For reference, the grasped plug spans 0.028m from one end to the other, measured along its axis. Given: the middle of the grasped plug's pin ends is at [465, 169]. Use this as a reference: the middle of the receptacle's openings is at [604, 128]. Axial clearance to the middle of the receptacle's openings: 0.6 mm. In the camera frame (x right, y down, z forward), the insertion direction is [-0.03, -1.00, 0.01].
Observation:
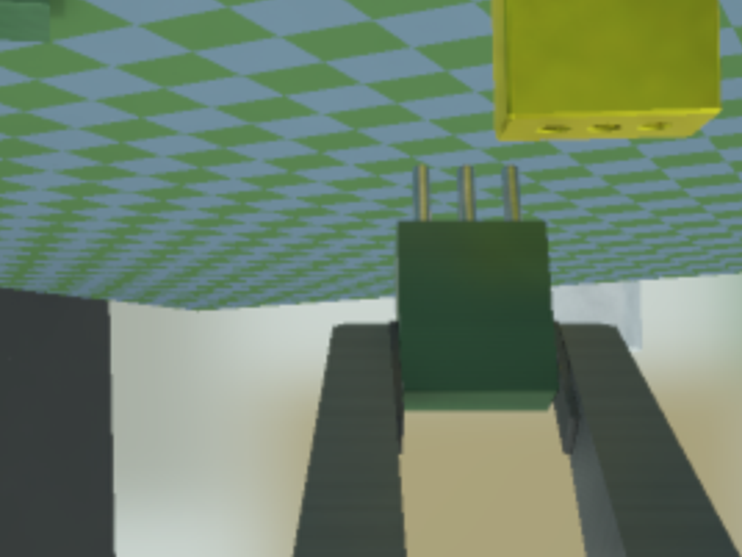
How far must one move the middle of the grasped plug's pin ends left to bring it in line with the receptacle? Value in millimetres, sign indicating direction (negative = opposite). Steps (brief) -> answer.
Leading end at [465, 169], receptacle at [604, 128]
Gap along the axis ≈ 0.6 mm
Pushed straight in, it lands at [465, 164]
Its miss has a component of 139.4 px left
Scale that way ≈ 9.48 px/mm
Offset = 139.4 / 9.48 = 14.7 mm
=> -14.7
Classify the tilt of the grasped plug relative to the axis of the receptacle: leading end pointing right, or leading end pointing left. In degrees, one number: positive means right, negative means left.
-2
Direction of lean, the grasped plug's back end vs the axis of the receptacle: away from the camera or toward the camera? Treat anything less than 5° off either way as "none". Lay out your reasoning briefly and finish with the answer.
If it were straight, the grasped plug would be seen about 79° from end-on
It's seen about 58° from end-on
Its back end leans 79 - 58 = 21° toward the camera, so its leading end points away from the camera
=> toward
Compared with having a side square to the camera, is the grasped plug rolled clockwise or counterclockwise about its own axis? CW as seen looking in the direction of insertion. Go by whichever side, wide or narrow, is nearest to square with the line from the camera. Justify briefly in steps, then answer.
Across its leading end, its midline runs from [412, 169] to [518, 169]
Square to the camera, that would run from [412, 173] to [518, 166]
So it's rolled about 8° clockwise
=> clockwise
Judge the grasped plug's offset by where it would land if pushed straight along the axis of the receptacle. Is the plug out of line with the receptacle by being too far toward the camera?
No
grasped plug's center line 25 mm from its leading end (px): [475, 372]
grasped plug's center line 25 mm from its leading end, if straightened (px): [471, 389]
